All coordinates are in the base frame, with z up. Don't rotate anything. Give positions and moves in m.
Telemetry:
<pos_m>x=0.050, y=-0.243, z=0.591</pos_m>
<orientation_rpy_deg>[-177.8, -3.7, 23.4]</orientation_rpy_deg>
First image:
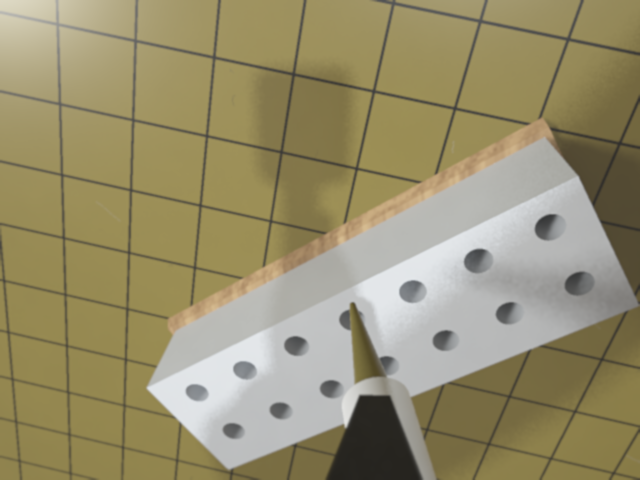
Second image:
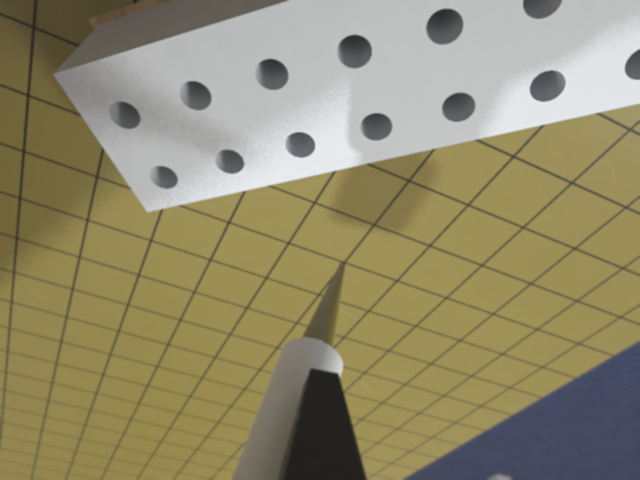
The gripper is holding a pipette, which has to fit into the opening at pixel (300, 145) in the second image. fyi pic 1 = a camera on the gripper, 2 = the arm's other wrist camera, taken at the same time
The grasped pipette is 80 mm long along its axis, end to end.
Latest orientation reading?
[-177.8, -3.7, 23.4]
